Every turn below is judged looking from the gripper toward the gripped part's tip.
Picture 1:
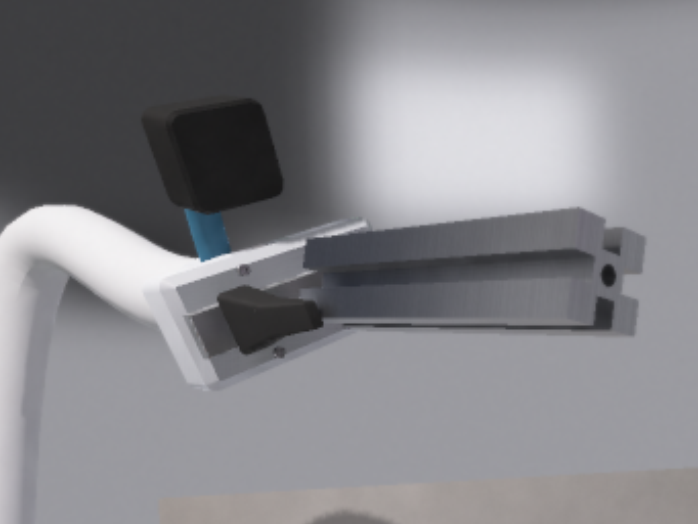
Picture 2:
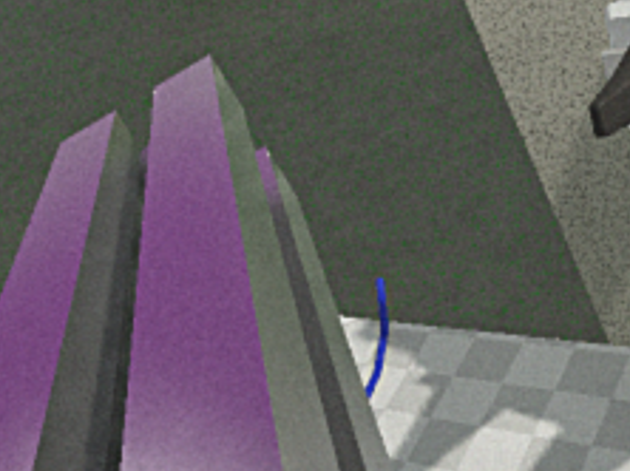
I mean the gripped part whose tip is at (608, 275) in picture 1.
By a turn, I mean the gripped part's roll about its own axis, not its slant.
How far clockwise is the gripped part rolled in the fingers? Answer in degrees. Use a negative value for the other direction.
-31
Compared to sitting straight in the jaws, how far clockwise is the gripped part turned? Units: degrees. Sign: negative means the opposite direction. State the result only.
-31
